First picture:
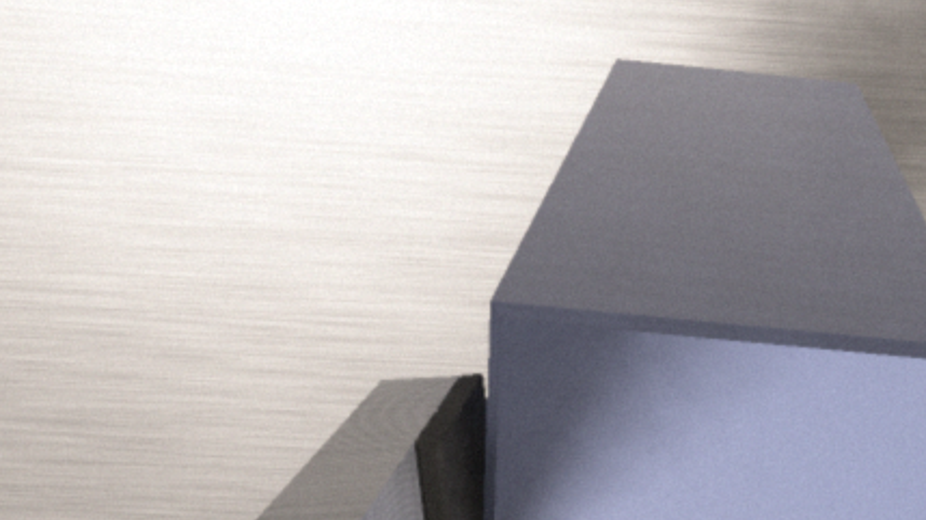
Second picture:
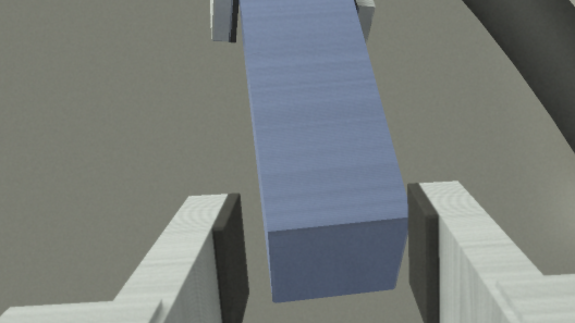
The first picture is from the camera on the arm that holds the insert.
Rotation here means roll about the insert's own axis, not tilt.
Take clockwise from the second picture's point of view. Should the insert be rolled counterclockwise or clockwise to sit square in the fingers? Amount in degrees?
8° clockwise
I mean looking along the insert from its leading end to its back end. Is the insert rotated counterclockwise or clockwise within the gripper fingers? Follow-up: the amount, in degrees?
8° counterclockwise
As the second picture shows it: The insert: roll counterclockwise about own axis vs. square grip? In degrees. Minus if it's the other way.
8
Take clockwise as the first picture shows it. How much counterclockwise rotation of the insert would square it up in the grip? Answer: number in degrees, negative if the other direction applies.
8
